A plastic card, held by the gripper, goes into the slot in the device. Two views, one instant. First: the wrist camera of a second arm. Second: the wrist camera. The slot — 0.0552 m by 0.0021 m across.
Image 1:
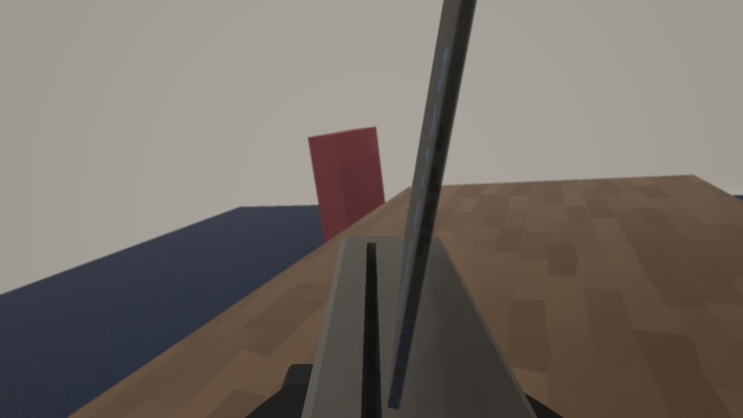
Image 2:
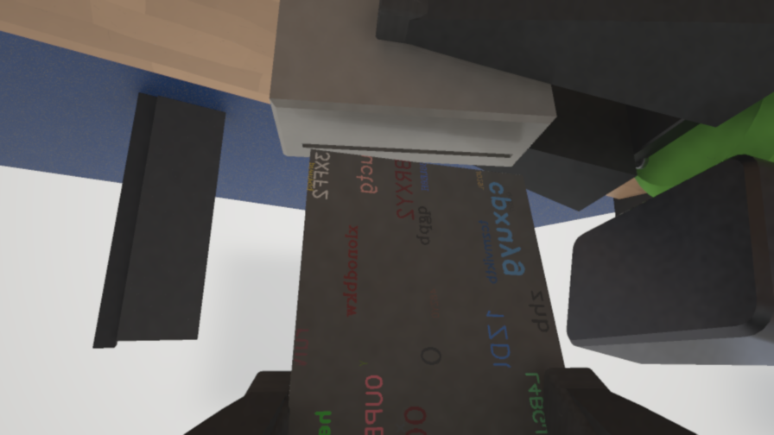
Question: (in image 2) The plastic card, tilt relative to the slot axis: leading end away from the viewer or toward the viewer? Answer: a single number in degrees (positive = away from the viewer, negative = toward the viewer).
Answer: 8
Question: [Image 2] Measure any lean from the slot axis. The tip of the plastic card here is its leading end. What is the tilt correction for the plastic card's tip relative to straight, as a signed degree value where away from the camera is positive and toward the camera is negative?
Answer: -8°
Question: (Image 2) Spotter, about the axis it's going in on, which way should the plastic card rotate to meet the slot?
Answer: Counterclockwise
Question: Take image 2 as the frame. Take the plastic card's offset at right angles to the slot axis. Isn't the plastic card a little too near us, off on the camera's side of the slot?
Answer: Yes
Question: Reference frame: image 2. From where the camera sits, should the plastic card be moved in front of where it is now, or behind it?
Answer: behind
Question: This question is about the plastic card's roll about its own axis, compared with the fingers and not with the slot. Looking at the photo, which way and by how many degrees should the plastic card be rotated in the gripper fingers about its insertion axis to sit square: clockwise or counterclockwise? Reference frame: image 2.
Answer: counterclockwise, 15°
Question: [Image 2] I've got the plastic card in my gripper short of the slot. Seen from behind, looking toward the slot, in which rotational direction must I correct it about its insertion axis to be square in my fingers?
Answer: Counter-clockwise
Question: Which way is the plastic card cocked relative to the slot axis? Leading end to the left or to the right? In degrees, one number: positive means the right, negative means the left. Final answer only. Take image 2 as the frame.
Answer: -1
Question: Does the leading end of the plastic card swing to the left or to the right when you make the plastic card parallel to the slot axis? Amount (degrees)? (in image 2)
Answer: right, 1°
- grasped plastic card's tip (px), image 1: x=403, y=272
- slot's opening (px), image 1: x=371, y=303
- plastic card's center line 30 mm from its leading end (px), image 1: x=441, y=55
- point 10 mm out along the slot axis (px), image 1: x=371, y=242
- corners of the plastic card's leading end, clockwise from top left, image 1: x=405, y=224, x=409, y=225, x=399, y=398, x=388, y=396
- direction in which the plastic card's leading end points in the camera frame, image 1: [-0.14, 0.96, 0.25]
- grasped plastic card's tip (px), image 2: x=422, y=163
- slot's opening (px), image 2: x=410, y=151
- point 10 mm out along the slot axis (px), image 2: x=411, y=186
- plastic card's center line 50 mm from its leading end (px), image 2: x=439, y=384
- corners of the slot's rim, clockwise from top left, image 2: x=303, y=143, x=512, y=154, x=509, y=157, x=304, y=147
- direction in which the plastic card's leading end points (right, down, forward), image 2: [-0.02, -0.88, 0.47]
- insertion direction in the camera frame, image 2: [-0.01, -0.94, 0.34]
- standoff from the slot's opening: 6 mm
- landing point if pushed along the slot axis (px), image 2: x=421, y=142
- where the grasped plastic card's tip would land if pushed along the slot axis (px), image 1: x=402, y=309
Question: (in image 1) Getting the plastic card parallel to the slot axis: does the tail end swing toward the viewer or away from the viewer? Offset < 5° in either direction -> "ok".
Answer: ok
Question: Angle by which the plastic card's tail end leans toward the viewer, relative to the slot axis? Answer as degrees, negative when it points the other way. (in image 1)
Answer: -1
